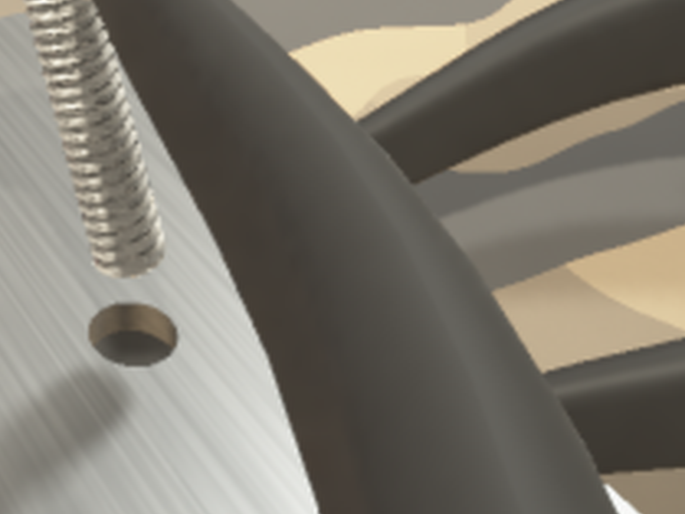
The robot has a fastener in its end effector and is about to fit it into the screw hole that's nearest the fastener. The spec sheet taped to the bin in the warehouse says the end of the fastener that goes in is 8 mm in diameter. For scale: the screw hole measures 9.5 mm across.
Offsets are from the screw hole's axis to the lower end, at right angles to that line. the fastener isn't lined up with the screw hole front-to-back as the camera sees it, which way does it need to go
back, away from the camera

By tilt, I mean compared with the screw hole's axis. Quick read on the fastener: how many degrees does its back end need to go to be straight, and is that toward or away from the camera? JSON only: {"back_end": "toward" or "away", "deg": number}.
{"back_end": "toward", "deg": 3}

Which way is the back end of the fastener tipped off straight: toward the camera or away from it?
The back end is tipped away from the camera.

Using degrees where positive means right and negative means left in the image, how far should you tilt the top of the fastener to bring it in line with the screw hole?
13°

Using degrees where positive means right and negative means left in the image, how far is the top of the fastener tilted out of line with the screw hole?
-13°

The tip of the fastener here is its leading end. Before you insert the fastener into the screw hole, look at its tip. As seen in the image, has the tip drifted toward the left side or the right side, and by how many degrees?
The right side, 13 degrees
